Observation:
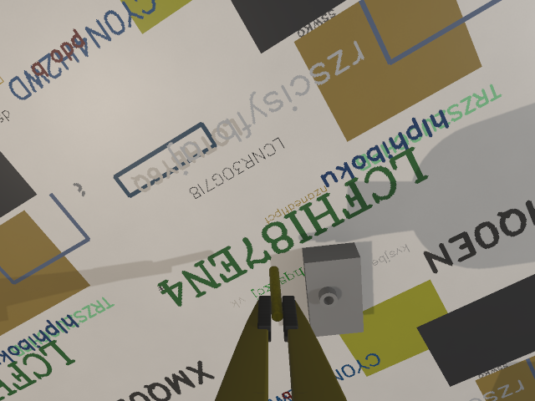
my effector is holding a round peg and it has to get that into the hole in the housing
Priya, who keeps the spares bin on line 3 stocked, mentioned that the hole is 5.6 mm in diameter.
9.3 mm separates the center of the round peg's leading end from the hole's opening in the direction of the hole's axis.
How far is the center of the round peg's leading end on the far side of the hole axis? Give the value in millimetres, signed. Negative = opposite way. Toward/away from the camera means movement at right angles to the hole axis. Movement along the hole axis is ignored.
-29.7

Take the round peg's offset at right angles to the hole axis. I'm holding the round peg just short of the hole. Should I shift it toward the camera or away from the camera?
I should shift it away from the camera.

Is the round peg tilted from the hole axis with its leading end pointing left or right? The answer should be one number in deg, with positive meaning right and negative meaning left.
-1
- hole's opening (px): (328, 300)
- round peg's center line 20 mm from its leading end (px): (275, 291)
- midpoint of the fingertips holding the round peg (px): (276, 302)
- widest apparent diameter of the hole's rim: 10 px
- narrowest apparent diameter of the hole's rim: 8 px
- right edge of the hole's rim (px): (333, 299)
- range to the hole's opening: 24.5 cm
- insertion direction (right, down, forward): [0.00, -0.37, 0.93]
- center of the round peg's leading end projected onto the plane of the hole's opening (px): (273, 260)
